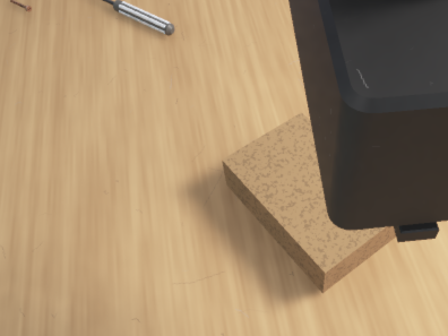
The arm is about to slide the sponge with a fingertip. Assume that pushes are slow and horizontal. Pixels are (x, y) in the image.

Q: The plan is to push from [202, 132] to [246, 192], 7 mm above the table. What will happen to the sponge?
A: It slides, and turns counterclockwise by about 20° (seen from above).
